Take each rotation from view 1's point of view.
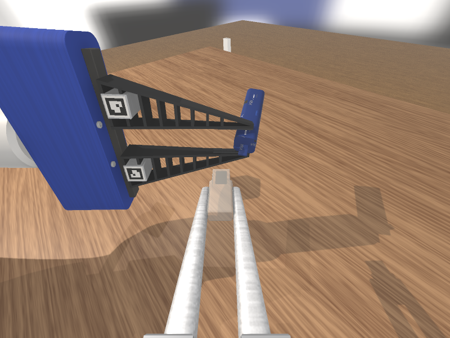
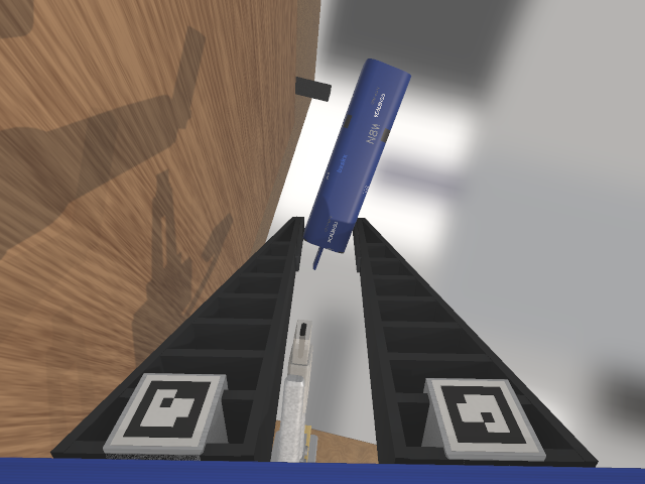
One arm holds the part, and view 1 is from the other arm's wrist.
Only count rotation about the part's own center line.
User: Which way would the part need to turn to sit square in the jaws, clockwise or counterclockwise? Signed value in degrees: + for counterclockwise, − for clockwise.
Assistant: 3
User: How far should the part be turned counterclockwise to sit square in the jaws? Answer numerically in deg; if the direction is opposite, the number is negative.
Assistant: 3
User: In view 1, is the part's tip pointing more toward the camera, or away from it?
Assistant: Toward
